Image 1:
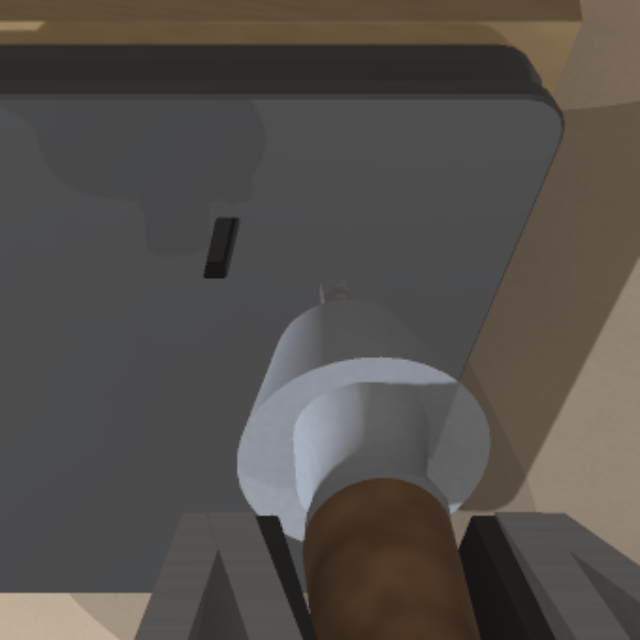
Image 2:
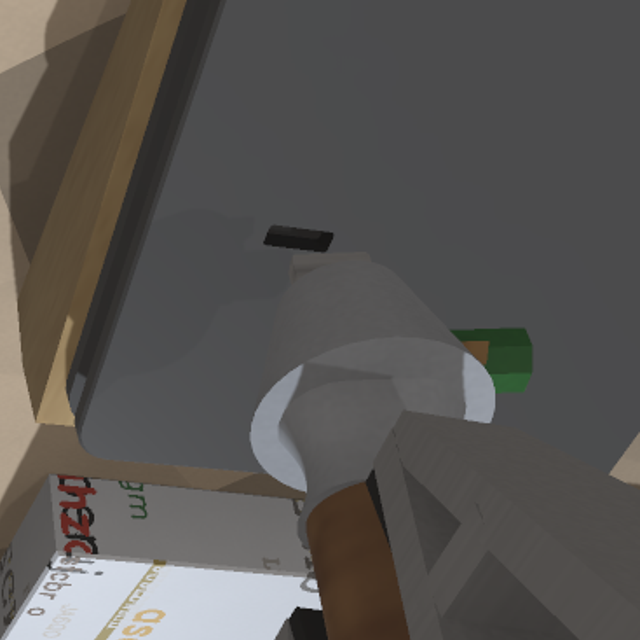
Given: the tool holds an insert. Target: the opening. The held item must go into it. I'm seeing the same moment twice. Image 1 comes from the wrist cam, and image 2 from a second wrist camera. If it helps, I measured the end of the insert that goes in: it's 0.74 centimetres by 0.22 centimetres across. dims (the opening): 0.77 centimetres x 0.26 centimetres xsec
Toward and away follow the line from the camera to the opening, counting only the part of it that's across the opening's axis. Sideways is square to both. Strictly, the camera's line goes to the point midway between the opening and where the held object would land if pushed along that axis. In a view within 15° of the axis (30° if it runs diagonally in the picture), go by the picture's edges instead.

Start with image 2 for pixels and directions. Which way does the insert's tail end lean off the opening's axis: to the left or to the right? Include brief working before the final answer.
Tip at (327, 261)
20 mm back along its center line: (367, 410)
If it were straight, that would be at (401, 389)
The difference has a component of 39.9 px to the left
At about 12.42 px/mm, that's 39.9 / 12.42 = 3.2 mm
Its tail end leans asin(3.2 / 20) = 9° that way, so its tip points to the right
Final answer: Left
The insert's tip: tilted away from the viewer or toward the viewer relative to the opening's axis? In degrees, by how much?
Toward, 2°
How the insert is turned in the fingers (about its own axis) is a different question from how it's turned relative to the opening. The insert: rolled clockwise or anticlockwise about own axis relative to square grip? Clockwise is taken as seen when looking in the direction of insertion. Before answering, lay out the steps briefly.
Across its tip, its midline runs from (289, 263) to (366, 260)
Square in the fingers, that would run from (291, 255) to (363, 268)
So it's rolled about 15° anticlockwise
Final answer: Anticlockwise
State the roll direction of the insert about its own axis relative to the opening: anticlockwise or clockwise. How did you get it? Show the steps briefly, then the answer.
Across its tip, its midline runs from (289, 263) to (366, 260)
Matched to the opening, that would run from (292, 255) to (363, 268)
So it's rolled about 15° anticlockwise
Final answer: Anticlockwise
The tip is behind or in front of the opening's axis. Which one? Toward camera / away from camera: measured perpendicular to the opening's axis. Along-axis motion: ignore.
In front
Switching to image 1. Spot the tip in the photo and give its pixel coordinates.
(333, 312)
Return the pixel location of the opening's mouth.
(221, 248)
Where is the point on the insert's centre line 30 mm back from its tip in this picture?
(373, 530)
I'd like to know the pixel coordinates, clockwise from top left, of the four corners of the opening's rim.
(215, 217), (241, 217), (226, 278), (202, 278)
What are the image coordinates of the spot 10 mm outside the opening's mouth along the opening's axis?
(238, 309)
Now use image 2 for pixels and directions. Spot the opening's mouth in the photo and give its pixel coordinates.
(298, 238)
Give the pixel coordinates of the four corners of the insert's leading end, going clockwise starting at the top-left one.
(290, 254), (369, 251), (364, 269), (287, 272)
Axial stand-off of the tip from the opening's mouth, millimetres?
16.5 mm
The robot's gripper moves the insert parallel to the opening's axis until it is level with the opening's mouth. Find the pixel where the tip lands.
(279, 177)
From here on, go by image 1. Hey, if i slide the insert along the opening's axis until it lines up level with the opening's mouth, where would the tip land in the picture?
(297, 208)
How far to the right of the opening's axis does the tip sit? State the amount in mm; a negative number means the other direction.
+8.2
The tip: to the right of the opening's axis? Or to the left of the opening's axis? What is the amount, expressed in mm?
Right, 8.2 mm
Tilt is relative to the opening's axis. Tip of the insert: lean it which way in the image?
Left
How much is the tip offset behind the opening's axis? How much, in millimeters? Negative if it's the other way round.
-1.6
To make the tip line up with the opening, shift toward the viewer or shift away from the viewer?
Away
